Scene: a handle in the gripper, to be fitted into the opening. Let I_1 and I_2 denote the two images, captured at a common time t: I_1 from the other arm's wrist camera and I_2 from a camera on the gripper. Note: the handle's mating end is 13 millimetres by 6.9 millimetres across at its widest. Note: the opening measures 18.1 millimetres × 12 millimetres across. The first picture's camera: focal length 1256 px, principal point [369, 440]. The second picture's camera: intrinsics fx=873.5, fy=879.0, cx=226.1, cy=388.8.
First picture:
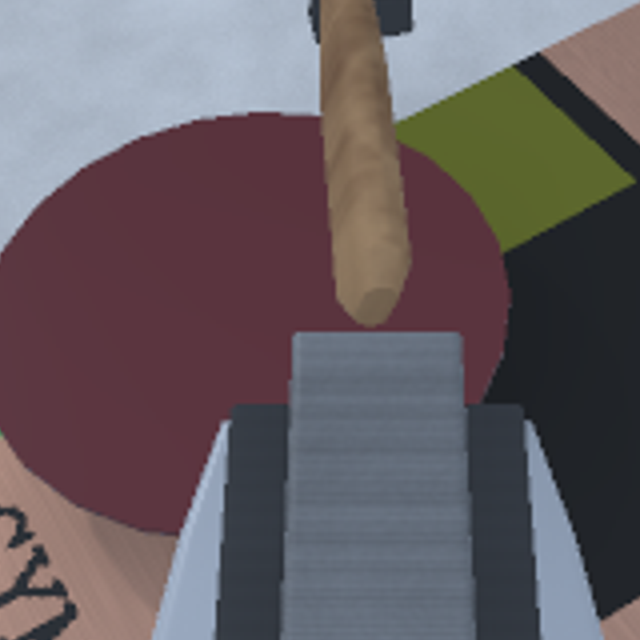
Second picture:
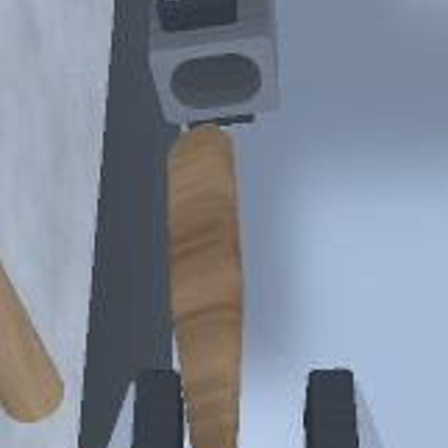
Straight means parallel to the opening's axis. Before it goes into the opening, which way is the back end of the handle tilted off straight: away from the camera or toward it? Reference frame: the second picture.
The back end is tilted 4° away from the camera.
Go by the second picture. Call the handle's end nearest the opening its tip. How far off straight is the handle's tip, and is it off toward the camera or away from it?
4°, toward the camera
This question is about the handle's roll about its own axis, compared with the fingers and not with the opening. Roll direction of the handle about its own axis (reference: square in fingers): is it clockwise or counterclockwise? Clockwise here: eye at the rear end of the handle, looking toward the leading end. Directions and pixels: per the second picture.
counterclockwise
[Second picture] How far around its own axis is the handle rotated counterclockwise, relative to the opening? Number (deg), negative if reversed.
18
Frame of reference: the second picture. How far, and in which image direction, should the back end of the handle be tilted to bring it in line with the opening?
3° to the left
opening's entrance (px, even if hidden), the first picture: [376, 394]
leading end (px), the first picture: [376, 306]
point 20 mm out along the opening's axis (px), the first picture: [376, 252]
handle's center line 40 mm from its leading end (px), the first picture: [350, 58]
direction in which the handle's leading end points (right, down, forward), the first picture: [0.08, 0.87, -0.48]
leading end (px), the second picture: [199, 134]
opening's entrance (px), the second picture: [215, 82]
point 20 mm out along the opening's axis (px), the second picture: [214, 155]
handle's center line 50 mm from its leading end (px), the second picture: [210, 370]
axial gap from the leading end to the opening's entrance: 14.2 mm
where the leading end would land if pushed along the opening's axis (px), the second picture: [201, 84]
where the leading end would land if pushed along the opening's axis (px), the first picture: [376, 409]
